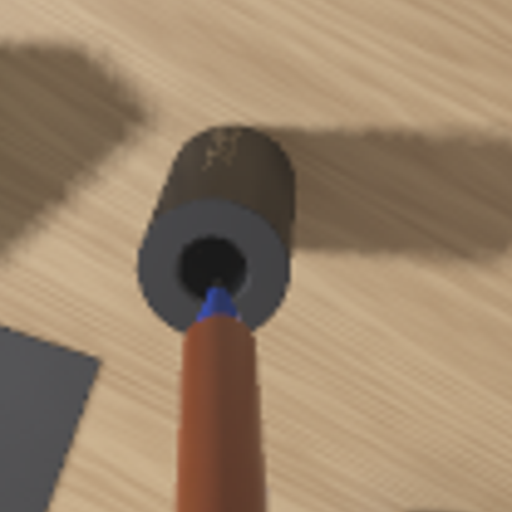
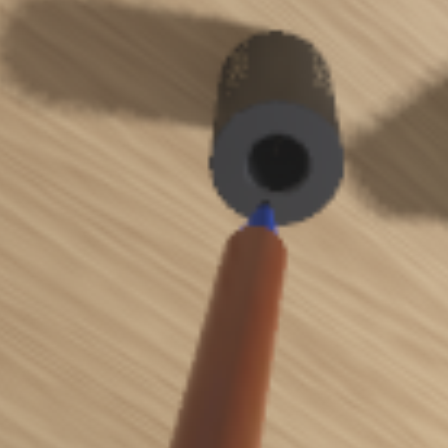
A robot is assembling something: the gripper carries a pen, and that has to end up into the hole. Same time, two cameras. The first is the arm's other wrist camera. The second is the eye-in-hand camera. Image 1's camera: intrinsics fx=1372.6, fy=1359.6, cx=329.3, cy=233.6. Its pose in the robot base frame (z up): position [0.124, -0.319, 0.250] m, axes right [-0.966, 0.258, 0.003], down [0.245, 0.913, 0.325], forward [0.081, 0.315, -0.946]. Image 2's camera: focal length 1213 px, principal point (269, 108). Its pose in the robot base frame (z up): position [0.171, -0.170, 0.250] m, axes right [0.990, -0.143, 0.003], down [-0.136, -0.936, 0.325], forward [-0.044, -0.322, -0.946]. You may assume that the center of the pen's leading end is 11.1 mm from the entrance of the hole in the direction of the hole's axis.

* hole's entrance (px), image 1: (213, 271)
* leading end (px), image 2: (266, 201)
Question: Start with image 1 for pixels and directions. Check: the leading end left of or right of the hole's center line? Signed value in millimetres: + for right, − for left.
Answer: 1.1
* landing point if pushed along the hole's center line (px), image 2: (266, 177)
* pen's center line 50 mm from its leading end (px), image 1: (220, 447)
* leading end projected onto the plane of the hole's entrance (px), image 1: (223, 256)
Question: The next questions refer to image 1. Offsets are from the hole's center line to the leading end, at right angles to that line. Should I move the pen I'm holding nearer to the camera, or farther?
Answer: I should move it farther.
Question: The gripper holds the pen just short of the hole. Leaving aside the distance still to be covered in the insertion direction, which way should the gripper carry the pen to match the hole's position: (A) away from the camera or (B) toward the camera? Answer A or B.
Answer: A
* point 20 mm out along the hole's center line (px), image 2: (278, 210)
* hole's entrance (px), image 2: (277, 165)
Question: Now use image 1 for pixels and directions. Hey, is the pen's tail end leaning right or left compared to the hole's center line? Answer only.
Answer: right
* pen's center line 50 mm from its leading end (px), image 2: (238, 336)
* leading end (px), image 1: (218, 281)
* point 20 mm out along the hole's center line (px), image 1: (202, 319)
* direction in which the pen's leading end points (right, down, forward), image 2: [0.07, -0.28, 0.96]
